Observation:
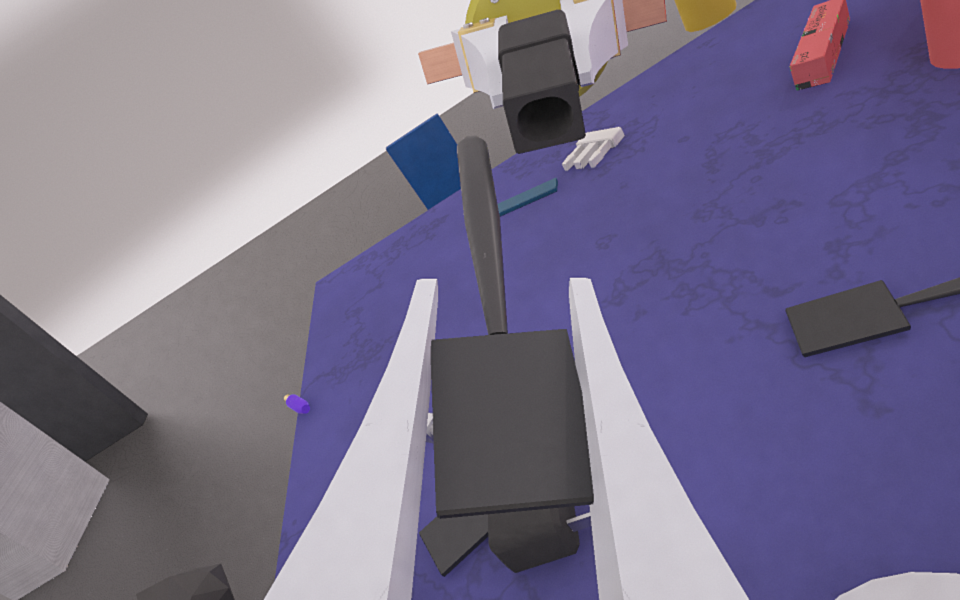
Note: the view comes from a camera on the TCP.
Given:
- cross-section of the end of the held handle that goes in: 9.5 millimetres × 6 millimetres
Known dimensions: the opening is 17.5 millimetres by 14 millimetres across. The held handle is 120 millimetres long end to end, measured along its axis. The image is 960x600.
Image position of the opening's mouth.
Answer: x=544, y=119

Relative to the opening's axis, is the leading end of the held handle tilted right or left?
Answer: left

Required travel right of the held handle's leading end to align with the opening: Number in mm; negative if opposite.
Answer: 22.9

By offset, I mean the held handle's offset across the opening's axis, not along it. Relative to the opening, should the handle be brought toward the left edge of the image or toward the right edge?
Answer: It should be brought toward the right edge.

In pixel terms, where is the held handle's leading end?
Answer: x=471, y=140

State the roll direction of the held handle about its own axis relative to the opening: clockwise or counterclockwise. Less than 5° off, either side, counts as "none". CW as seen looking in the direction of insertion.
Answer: clockwise

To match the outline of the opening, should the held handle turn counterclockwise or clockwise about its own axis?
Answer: counterclockwise

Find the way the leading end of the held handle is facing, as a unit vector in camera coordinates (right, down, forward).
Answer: [-0.08, -0.72, 0.69]

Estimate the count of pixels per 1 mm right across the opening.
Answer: 3.3

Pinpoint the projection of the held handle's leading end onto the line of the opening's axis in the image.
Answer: x=545, y=123

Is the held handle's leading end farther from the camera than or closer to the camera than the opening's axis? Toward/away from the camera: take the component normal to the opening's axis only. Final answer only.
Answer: farther

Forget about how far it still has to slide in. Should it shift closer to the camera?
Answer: Yes

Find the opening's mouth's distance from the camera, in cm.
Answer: 19.6 cm

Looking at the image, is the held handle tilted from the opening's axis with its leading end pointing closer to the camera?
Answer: yes

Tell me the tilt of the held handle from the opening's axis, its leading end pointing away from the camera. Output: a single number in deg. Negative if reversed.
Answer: -4

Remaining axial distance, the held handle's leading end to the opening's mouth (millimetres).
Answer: 2.7 mm

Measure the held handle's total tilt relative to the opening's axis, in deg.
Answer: 7
